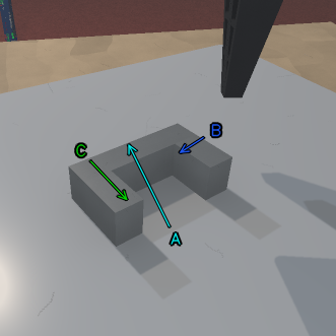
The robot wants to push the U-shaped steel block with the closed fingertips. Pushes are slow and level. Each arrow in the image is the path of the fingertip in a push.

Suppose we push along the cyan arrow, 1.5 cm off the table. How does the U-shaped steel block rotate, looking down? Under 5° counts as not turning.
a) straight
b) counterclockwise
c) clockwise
c
